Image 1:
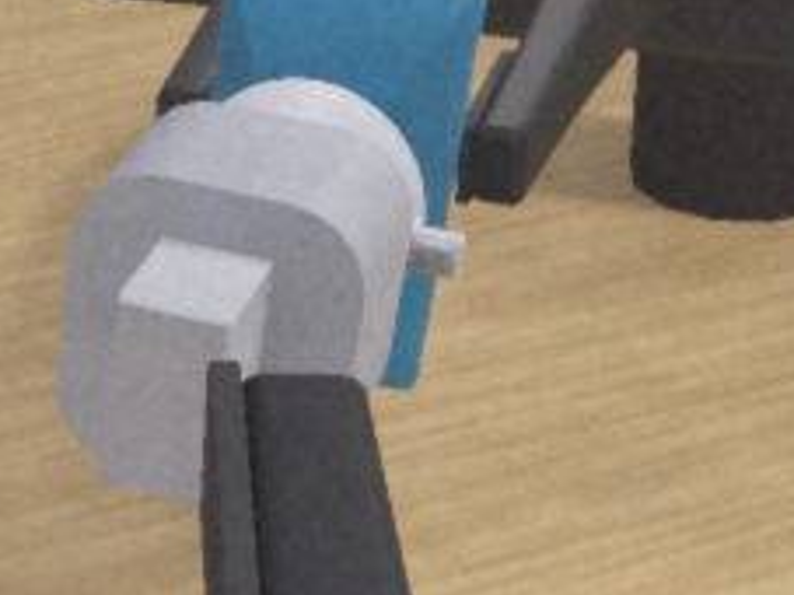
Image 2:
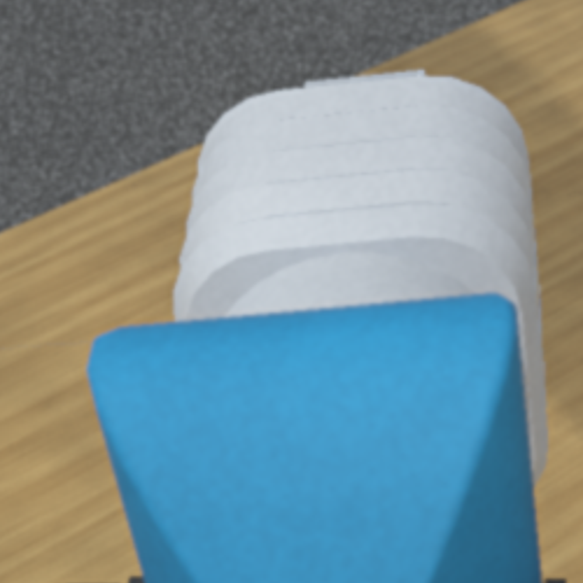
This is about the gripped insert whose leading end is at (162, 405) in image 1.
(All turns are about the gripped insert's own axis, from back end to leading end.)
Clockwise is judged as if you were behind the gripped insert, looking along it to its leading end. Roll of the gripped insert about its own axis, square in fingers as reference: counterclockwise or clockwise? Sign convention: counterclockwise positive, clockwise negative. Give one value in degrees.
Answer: 6
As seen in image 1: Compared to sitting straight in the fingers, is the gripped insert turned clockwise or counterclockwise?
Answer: clockwise
